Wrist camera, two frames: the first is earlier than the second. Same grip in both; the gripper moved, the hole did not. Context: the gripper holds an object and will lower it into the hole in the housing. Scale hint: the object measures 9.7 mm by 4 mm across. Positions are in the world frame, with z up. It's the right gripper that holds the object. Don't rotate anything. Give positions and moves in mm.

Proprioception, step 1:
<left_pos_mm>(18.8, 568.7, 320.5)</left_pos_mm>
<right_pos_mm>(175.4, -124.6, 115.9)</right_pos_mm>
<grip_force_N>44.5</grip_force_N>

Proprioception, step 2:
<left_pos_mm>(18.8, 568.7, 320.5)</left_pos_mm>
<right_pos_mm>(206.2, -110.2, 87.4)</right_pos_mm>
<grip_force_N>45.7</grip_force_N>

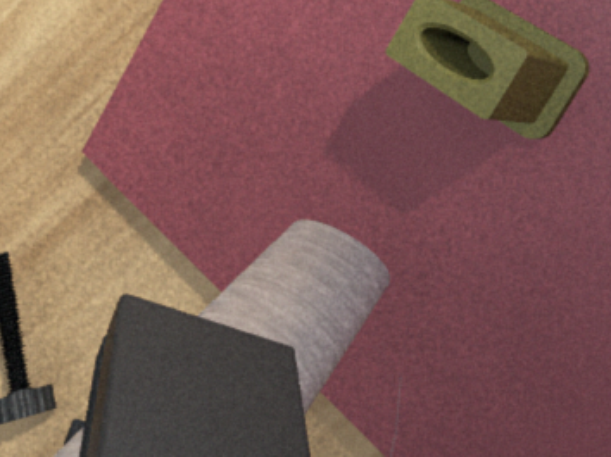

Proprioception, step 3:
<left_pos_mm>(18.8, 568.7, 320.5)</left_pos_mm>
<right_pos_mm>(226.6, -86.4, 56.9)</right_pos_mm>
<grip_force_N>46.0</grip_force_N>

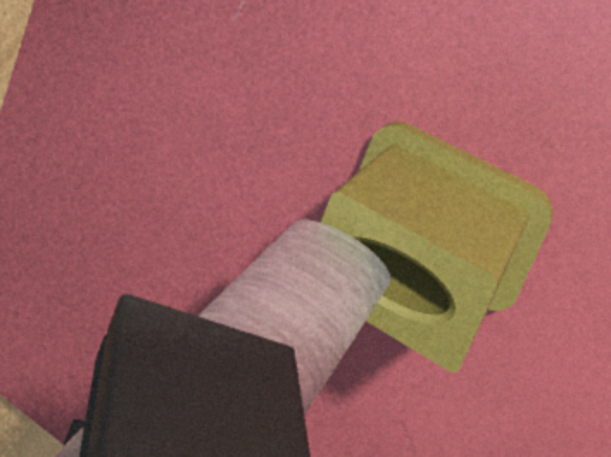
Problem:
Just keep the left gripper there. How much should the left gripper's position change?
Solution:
(0.0, 0.0, 0.0)
